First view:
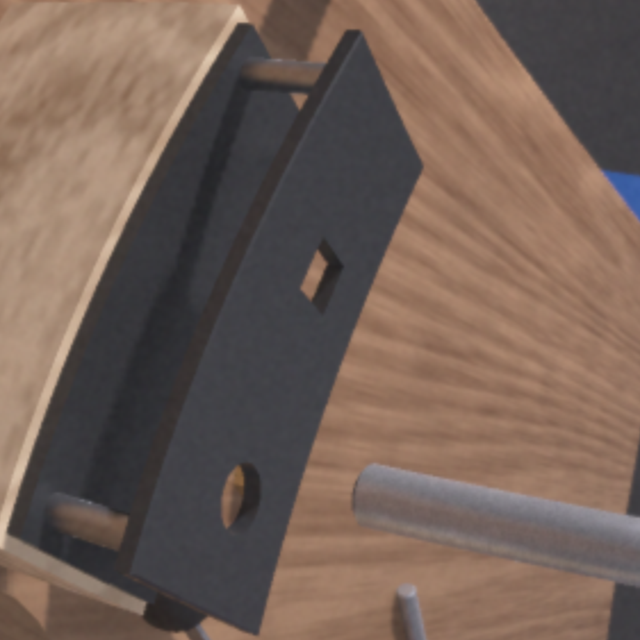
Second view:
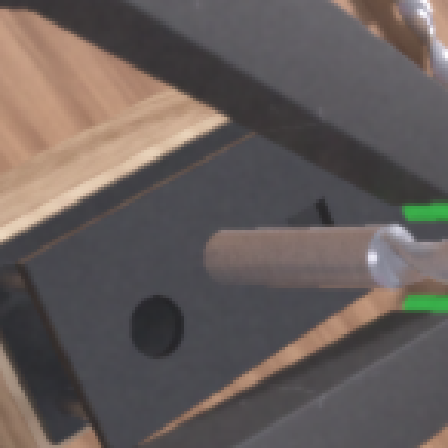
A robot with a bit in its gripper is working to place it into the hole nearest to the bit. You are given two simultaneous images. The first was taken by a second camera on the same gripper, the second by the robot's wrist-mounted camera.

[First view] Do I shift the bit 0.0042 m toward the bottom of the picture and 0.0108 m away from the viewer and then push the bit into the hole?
Yes. It's already straight, so go ahead.
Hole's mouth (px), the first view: [241, 498]
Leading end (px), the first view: [363, 494]
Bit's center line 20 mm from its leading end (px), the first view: [505, 525]
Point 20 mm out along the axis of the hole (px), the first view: [355, 526]
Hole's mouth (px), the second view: [157, 326]
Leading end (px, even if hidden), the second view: [224, 257]
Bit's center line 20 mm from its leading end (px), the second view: [303, 257]
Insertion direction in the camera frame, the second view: [-0.70, 0.00, 0.71]
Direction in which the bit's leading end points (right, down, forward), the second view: [-0.70, 0.00, 0.71]
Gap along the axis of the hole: 0.0260 m
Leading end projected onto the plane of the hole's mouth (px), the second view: [137, 257]
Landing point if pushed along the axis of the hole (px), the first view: [206, 457]
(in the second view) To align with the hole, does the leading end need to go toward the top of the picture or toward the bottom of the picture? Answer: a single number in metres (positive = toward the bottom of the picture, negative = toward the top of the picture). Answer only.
0.0108
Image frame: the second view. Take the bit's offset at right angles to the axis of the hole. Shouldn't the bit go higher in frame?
No
